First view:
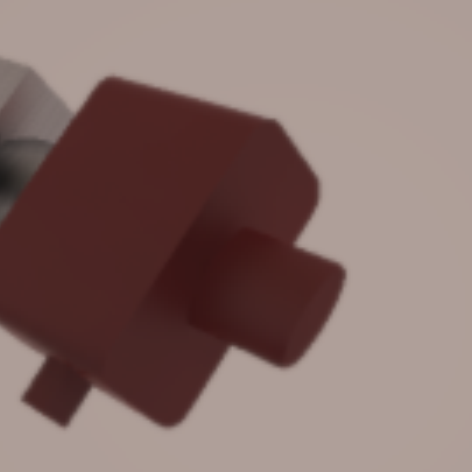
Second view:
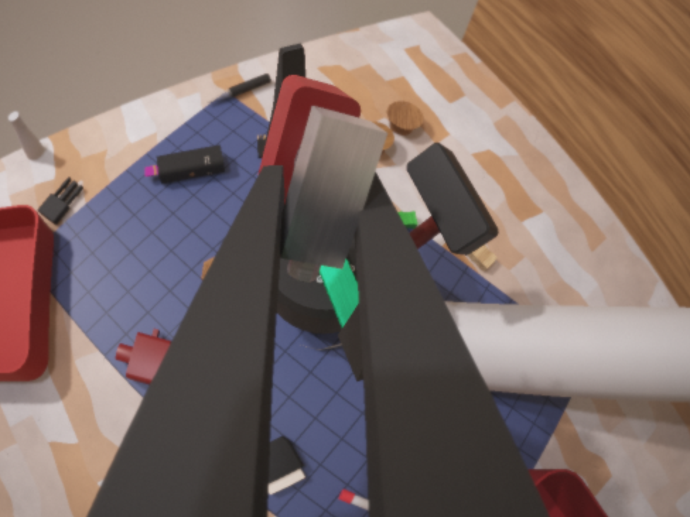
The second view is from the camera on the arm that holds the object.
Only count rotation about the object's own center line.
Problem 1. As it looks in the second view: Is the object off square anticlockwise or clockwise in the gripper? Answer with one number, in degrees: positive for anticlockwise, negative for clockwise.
-16

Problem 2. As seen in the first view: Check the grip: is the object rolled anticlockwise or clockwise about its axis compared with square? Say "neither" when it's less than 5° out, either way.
anticlockwise
